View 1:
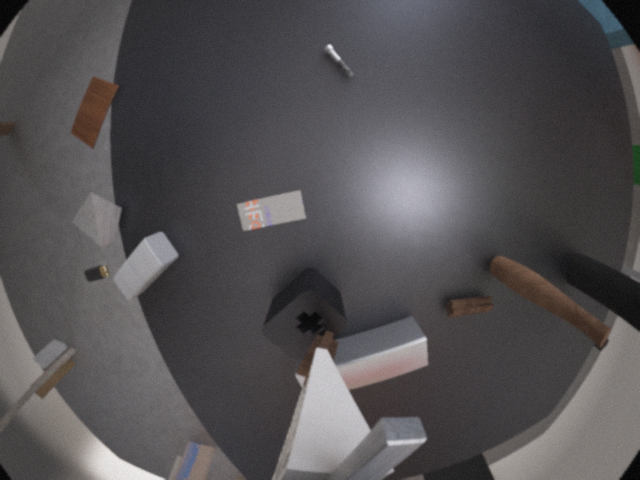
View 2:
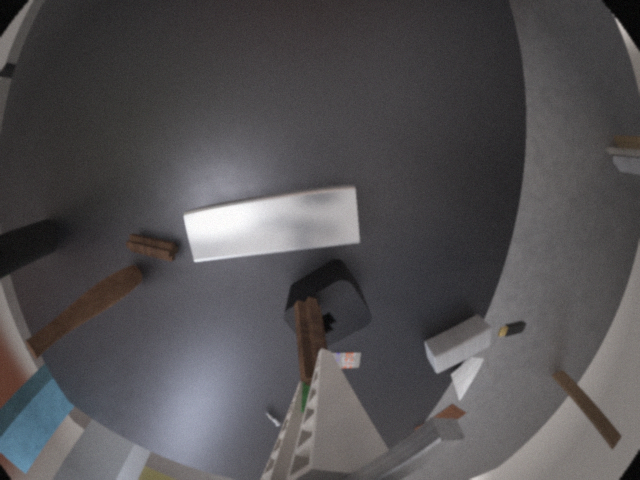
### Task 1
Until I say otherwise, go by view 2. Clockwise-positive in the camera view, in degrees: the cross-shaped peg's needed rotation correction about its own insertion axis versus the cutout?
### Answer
30.9°

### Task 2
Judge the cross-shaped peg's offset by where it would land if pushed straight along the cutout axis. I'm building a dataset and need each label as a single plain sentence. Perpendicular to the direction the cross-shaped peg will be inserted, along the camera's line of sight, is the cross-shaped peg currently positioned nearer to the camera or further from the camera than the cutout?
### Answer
It is positioned nearer to the camera.

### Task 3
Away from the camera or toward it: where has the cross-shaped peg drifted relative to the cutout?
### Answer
Toward it

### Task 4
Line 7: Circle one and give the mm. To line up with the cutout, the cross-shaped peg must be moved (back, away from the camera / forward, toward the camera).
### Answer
Back, away from the camera, 16.2 mm

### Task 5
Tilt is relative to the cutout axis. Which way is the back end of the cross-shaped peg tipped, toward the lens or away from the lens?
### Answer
Away from the lens

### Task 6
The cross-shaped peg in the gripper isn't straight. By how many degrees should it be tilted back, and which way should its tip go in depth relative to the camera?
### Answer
20.5°, tip away from the camera

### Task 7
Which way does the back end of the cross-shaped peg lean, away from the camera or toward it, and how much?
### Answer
Away from the camera, 20.5 degrees.

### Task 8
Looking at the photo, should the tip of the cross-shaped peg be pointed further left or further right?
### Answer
It should be pointed further right.

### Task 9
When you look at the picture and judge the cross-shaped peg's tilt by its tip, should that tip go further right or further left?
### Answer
The tip should go further right.

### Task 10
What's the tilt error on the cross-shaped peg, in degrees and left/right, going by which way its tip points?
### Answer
7.0° left

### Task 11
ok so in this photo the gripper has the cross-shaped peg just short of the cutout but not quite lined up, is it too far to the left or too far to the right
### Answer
too far to the left
